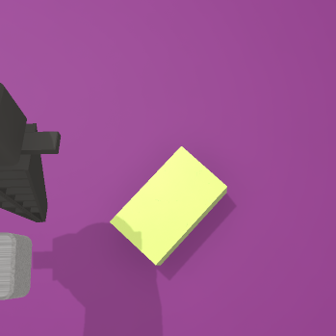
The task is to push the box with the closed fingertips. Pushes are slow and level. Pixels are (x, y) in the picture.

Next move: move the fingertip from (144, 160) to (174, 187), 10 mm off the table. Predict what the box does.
It slides, and turns clockwise by about 20° (seen from above).
